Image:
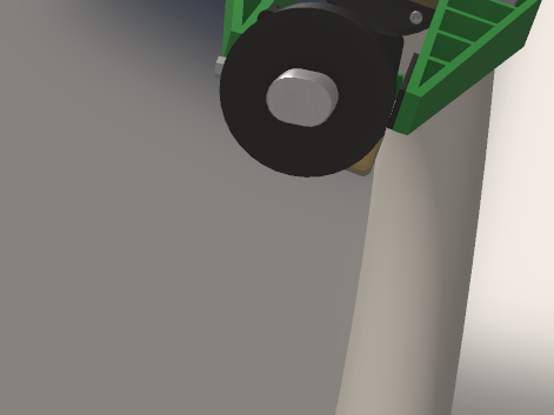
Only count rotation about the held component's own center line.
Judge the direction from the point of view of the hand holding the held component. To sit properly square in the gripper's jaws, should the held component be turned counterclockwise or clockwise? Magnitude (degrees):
Counterclockwise, 7.4°
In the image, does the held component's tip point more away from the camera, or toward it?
Toward
